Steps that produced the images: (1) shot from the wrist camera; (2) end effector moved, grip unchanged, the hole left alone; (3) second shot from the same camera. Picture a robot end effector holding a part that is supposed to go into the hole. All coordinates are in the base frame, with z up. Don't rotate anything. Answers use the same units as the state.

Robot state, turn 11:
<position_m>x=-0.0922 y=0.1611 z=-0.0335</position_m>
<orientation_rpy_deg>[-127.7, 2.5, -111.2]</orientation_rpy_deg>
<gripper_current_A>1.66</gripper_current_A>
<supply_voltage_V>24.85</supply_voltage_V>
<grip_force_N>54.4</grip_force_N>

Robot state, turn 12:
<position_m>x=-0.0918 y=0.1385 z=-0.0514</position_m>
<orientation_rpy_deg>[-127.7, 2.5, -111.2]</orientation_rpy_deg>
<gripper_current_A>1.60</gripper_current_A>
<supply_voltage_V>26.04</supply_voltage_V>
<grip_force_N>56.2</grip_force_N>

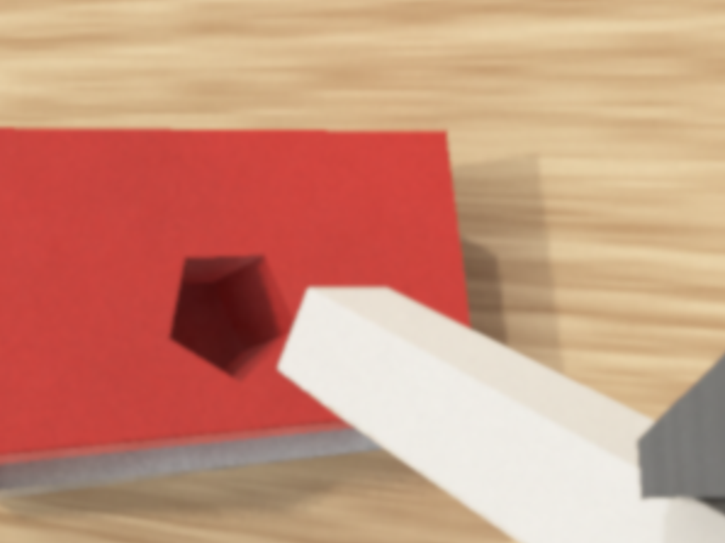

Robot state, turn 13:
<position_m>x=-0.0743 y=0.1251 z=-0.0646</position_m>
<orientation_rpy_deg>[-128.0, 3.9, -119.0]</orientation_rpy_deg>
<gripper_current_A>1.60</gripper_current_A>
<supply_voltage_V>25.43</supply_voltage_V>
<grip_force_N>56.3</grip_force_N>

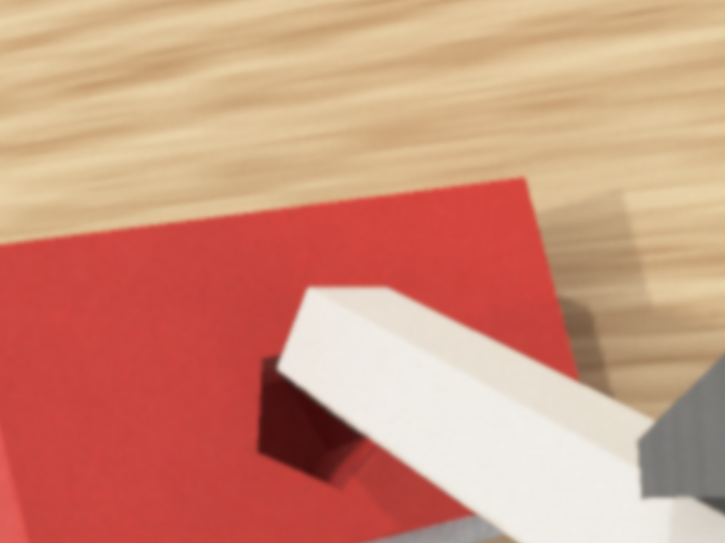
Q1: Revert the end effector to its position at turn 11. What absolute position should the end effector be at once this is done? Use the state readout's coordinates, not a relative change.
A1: x=-0.0922 y=0.1611 z=-0.0335
